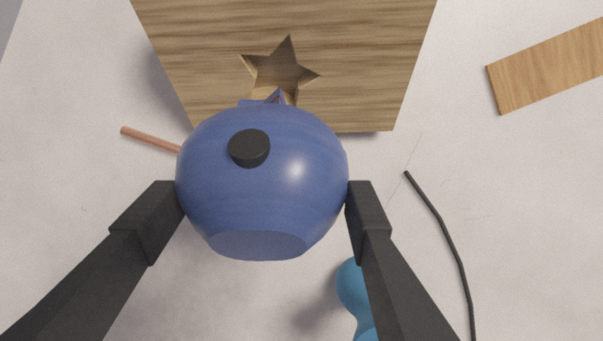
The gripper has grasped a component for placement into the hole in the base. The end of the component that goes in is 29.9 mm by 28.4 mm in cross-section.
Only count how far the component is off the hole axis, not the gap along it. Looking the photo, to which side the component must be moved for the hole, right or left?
Right
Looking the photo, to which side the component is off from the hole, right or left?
Left
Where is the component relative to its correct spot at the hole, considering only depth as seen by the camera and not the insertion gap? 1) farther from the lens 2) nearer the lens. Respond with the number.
1
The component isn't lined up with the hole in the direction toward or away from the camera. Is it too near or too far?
Too far
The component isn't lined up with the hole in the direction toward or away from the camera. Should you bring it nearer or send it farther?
Nearer
